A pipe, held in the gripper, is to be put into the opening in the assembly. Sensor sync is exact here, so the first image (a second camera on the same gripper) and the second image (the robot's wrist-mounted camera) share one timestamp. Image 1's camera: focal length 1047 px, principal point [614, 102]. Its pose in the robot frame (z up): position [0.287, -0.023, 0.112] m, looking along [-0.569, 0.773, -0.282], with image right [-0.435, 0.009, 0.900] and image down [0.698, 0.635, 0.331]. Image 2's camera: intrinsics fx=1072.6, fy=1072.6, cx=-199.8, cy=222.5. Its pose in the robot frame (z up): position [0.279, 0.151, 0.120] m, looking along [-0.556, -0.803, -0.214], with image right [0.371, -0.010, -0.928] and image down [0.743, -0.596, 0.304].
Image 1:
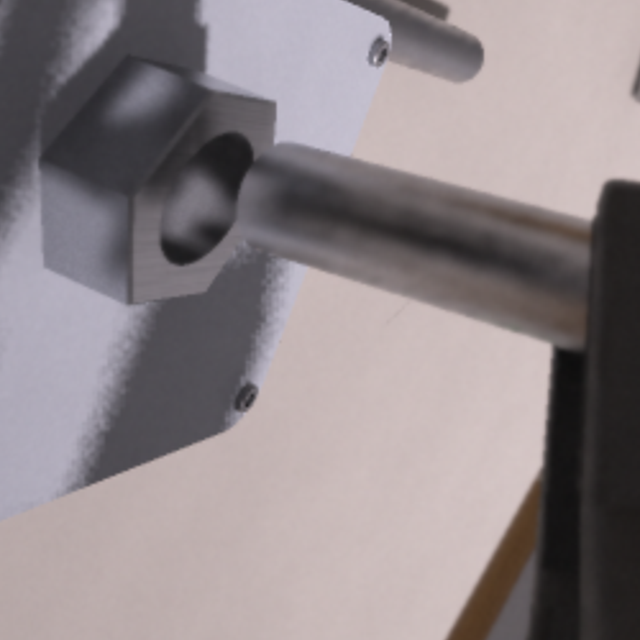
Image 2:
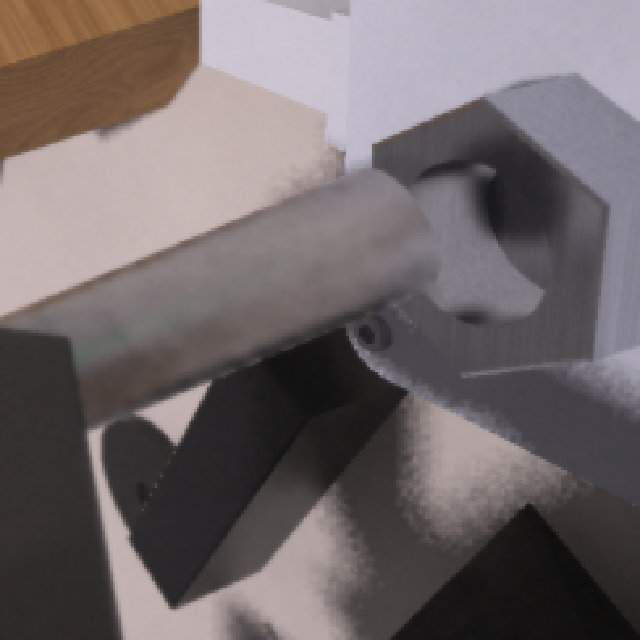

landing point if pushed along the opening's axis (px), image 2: [445, 215]
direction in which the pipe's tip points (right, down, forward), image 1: [-0.90, -0.19, 0.39]
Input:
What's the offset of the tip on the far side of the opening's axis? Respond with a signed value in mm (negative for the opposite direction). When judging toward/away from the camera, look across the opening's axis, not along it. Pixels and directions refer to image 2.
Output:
1
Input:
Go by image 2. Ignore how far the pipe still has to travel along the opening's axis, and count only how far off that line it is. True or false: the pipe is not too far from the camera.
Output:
False
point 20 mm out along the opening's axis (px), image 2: [285, 296]
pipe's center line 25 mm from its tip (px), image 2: [138, 334]
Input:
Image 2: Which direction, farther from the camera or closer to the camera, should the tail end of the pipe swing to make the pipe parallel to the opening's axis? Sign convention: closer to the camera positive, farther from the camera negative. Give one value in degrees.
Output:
12
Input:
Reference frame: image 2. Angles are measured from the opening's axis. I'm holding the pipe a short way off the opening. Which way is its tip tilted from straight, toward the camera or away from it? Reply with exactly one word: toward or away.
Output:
toward
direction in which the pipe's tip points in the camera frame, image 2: [0.93, -0.37, 0.05]
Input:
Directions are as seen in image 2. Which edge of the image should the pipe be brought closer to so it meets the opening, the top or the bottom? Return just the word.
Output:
bottom
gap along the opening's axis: 6 mm
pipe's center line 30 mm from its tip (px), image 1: [514, 264]
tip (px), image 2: [388, 230]
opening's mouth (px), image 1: [209, 198]
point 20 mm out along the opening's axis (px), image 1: [369, 266]
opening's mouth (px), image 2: [469, 244]
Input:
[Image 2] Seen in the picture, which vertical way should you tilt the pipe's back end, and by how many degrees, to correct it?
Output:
Up, 7°
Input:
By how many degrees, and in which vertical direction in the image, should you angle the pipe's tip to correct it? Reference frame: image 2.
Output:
7° down
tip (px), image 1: [278, 196]
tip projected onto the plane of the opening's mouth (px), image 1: [228, 175]
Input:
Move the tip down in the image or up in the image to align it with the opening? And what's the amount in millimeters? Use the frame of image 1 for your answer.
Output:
down, 3 mm
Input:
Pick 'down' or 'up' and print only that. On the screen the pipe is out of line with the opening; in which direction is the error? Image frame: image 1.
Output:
up
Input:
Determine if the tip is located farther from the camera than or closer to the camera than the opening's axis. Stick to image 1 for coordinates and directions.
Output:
farther
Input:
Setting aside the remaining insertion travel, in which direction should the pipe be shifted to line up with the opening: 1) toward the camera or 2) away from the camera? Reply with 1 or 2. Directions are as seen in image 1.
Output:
1
